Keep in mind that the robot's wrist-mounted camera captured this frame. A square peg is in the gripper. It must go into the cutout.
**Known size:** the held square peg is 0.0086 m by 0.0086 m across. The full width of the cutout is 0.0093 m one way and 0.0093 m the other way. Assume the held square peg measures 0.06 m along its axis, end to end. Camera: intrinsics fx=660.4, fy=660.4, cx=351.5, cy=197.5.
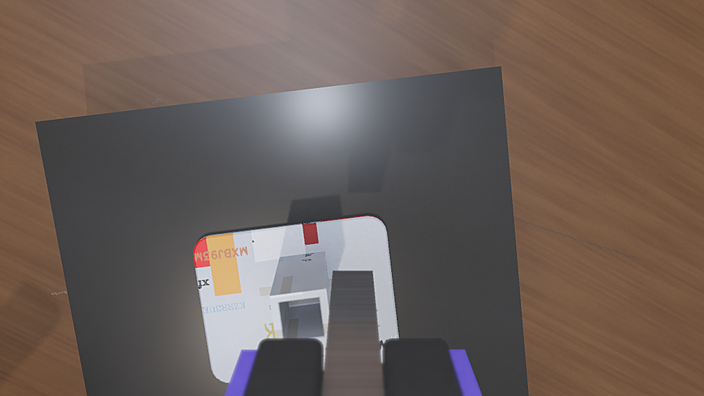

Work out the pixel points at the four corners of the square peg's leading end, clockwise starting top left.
[332, 270], [372, 270], [372, 308], [332, 308]
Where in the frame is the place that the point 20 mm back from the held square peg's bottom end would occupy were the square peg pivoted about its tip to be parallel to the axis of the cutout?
[358, 319]
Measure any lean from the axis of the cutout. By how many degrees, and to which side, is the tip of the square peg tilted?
2.9° to the right
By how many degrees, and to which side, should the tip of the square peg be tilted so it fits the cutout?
2.9° to the left
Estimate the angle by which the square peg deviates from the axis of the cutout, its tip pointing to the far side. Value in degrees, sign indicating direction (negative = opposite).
-4.5
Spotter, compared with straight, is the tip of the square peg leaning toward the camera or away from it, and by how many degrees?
Toward the camera, 4.5°
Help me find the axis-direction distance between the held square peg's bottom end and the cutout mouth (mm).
7.4
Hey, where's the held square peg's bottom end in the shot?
[352, 289]
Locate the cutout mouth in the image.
[301, 319]
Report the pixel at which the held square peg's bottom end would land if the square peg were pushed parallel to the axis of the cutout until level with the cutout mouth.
[351, 280]
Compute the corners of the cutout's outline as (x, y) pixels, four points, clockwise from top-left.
[278, 302], [319, 297], [324, 336], [284, 341]
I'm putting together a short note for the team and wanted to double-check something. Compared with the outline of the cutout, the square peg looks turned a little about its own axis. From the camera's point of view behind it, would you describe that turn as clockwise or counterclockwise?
Clockwise
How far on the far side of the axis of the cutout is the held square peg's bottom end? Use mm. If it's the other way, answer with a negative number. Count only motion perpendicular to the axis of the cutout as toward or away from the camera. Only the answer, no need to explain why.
-8.8
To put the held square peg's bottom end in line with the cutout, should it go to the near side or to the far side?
far side
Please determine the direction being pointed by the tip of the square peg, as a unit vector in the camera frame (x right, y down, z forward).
[0.00, -0.22, 0.97]
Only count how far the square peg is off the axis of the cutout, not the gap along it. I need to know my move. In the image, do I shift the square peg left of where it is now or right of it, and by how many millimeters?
Left of it, 11.6 mm
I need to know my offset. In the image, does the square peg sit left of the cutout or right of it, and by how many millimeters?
Right of it, 11.6 mm
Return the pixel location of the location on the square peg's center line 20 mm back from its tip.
[352, 327]
